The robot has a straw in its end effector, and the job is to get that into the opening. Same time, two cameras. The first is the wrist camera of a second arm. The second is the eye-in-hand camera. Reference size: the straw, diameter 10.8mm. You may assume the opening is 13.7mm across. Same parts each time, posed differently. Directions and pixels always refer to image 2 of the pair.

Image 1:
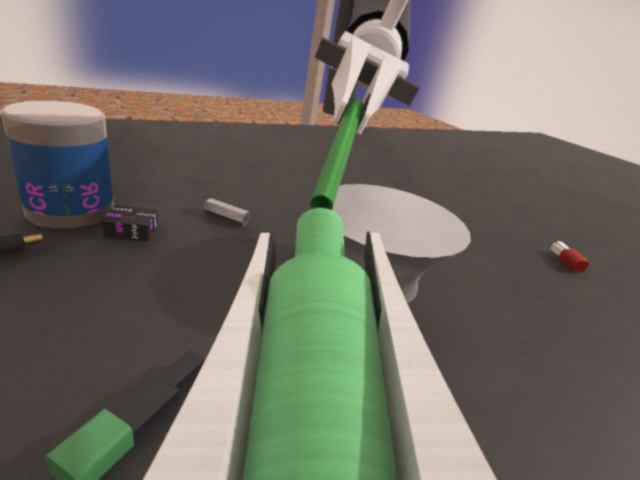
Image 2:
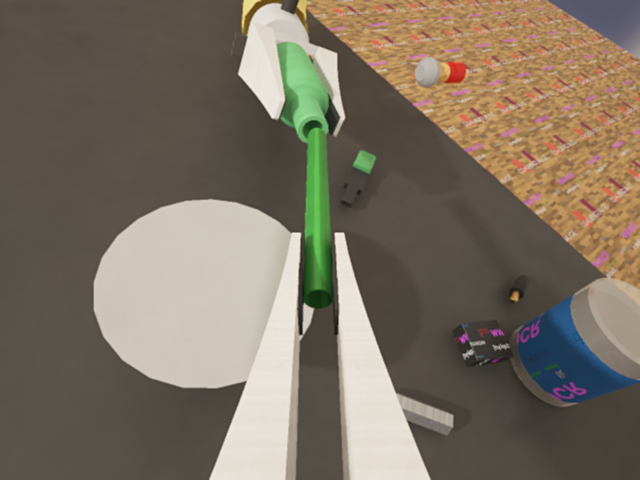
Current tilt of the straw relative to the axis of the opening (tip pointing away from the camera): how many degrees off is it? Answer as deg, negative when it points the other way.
6
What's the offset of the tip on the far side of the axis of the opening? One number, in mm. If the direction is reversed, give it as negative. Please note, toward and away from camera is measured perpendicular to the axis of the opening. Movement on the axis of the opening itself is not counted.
-2.2
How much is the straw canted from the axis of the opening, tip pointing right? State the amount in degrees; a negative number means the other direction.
9

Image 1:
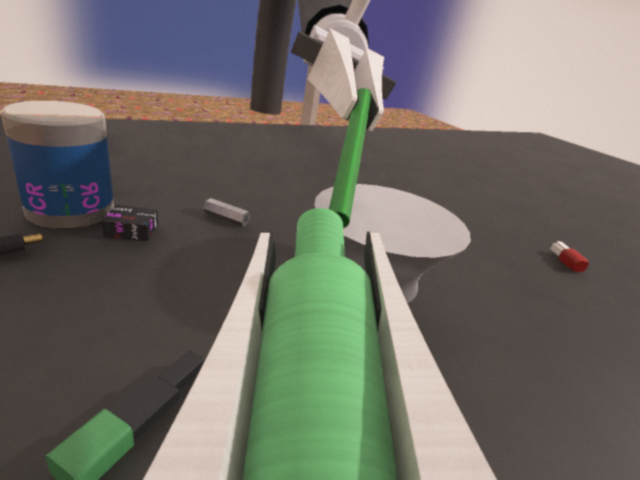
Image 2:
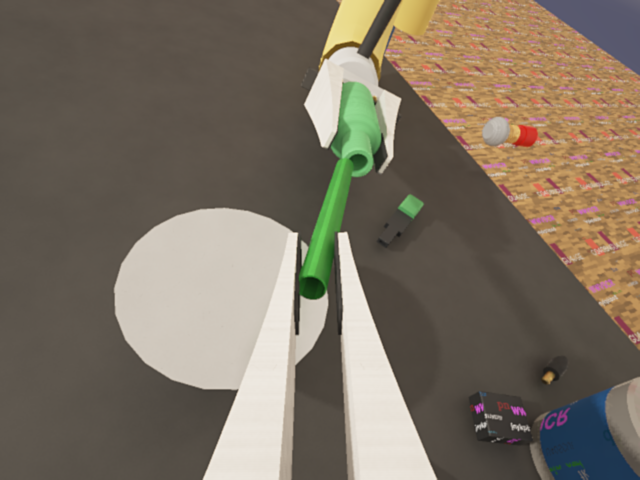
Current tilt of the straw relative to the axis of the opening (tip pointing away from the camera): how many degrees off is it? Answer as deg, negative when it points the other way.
9
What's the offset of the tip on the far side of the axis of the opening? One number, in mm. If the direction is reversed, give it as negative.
-2.3
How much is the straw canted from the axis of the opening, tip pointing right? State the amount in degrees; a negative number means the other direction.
6

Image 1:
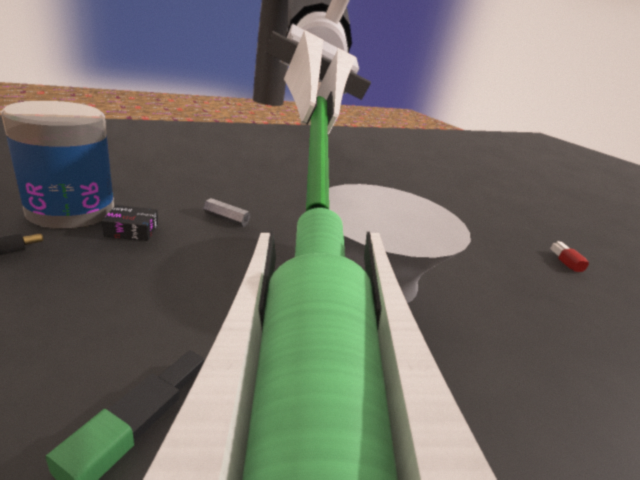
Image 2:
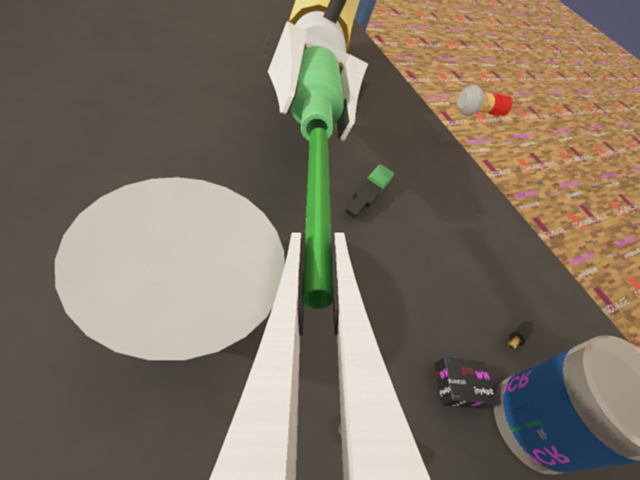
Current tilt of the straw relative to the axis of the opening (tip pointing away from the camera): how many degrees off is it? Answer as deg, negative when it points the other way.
0
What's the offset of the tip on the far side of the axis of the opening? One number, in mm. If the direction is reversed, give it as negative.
0.2
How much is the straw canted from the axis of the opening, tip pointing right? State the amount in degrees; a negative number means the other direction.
0

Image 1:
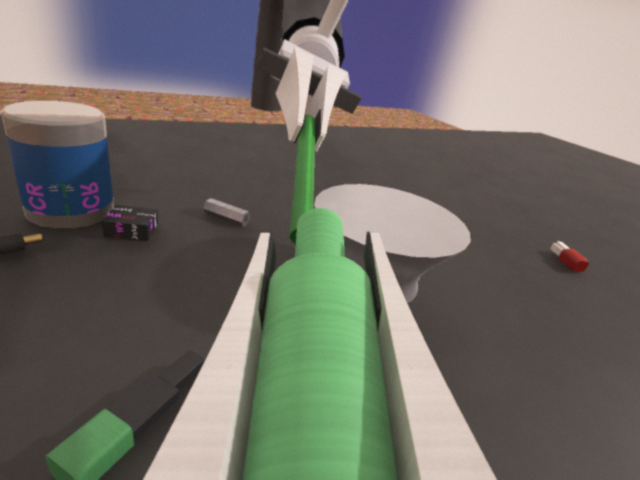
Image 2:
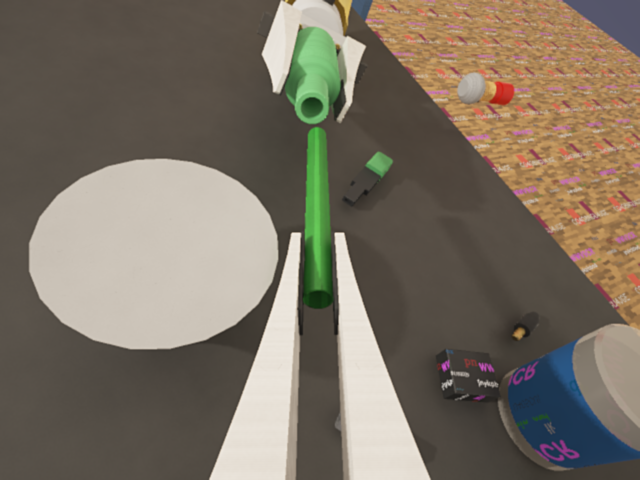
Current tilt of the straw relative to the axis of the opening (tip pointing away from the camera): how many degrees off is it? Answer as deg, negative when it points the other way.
0
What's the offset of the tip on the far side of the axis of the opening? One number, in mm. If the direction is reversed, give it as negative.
14.3
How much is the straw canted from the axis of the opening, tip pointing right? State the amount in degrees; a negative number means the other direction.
0

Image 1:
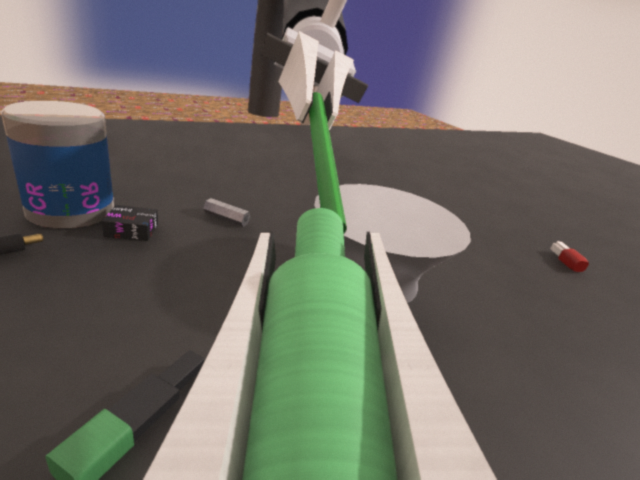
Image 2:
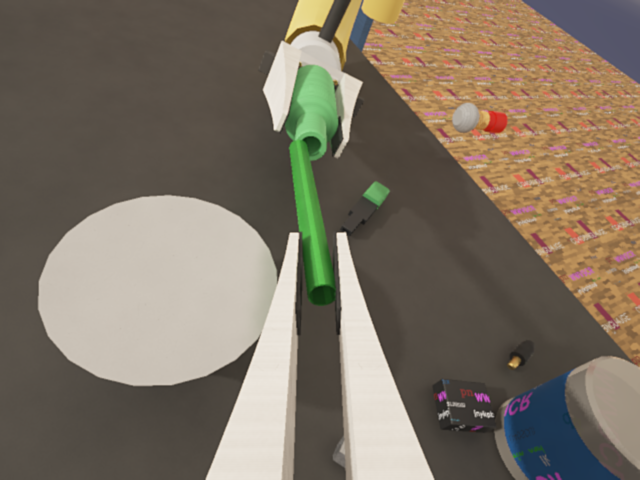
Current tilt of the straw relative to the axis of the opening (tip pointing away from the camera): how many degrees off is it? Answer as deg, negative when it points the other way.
2
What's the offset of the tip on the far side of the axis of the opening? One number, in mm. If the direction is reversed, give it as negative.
0.7
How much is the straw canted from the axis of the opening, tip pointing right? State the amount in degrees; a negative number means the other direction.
-6

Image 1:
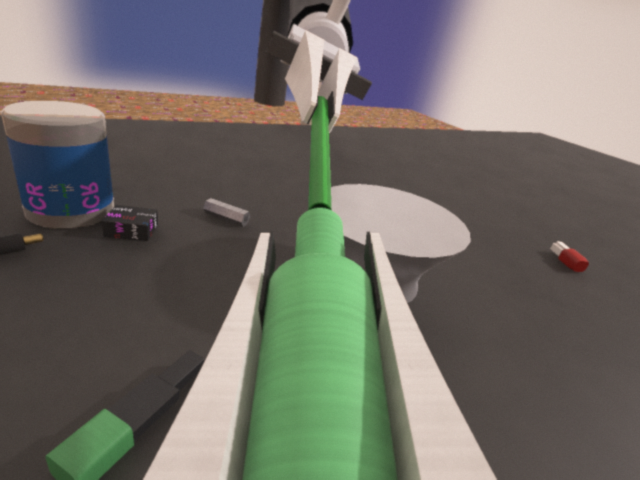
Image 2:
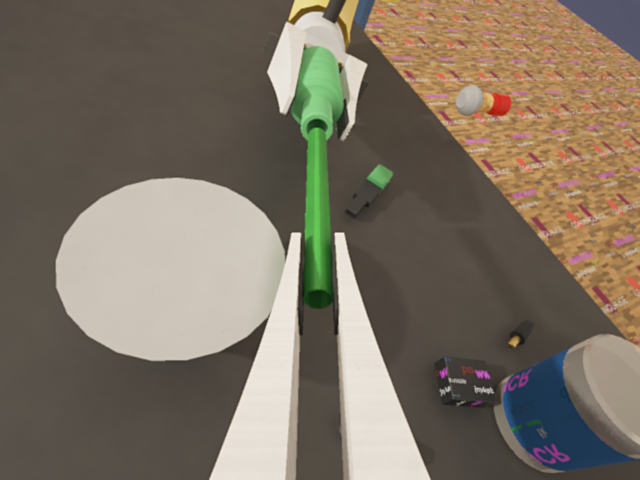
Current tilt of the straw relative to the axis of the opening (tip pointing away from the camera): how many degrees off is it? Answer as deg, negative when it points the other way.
0
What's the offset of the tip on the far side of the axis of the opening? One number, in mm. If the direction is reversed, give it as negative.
0.0
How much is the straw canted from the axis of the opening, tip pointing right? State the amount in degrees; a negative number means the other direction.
0
